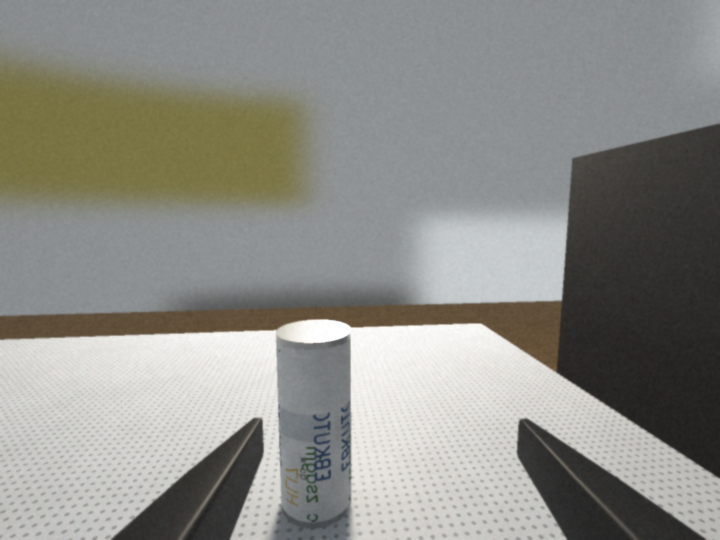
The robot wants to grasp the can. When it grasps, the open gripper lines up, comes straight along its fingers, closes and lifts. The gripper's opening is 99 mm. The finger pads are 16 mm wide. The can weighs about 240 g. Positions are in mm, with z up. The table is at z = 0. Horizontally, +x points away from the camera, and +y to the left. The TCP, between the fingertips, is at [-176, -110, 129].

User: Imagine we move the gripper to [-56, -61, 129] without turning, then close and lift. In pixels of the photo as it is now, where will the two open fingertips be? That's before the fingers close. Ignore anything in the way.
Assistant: [237, 338] and [377, 338]

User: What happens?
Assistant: It's held firmly, and lifts cleanly.

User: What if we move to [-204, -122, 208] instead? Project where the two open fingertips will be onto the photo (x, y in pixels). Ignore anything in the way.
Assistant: [269, 238] and [613, 237]

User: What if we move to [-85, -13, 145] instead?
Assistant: [144, 328] and [302, 328]
